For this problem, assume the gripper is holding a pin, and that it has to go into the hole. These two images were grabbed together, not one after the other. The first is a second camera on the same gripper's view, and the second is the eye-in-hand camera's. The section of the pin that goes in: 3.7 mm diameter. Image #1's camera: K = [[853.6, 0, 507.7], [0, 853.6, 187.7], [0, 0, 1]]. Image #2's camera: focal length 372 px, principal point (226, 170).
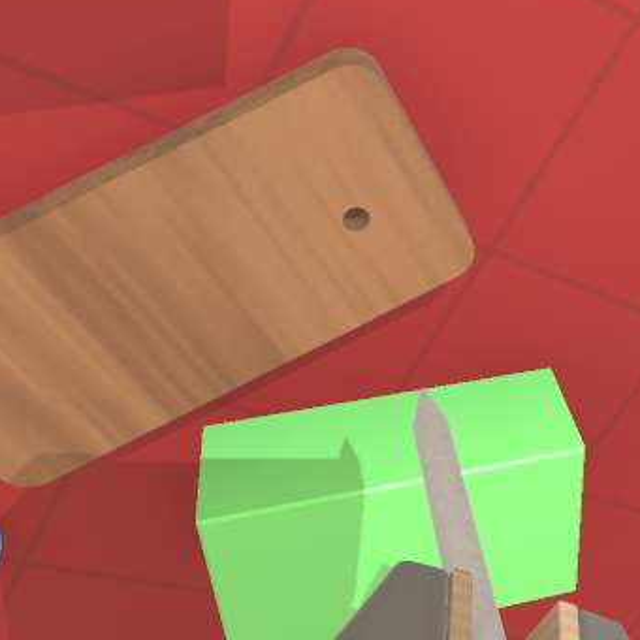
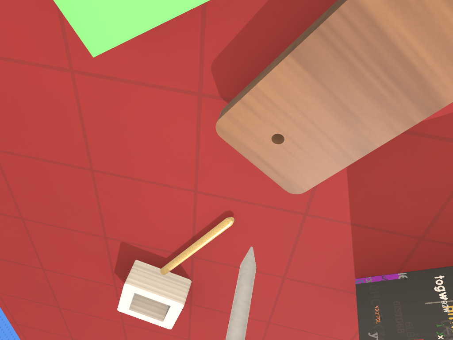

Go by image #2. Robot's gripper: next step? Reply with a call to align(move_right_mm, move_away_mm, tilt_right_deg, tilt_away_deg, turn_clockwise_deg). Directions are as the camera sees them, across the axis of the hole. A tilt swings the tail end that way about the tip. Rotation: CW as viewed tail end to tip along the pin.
align(1.9, -3.7, 0, -1, 0)
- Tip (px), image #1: (422, 390)
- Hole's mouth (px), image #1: (356, 219)
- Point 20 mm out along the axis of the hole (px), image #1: (370, 297)
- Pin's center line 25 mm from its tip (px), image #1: (469, 589)
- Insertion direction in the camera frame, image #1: [-0.24, -0.48, 0.85]
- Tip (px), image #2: (251, 247)
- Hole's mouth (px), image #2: (277, 139)
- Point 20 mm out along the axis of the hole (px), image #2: (271, 180)
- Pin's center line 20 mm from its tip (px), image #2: (237, 325)
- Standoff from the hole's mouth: 41 mm
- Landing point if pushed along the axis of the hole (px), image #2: (270, 147)
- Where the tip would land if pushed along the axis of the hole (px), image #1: (378, 203)
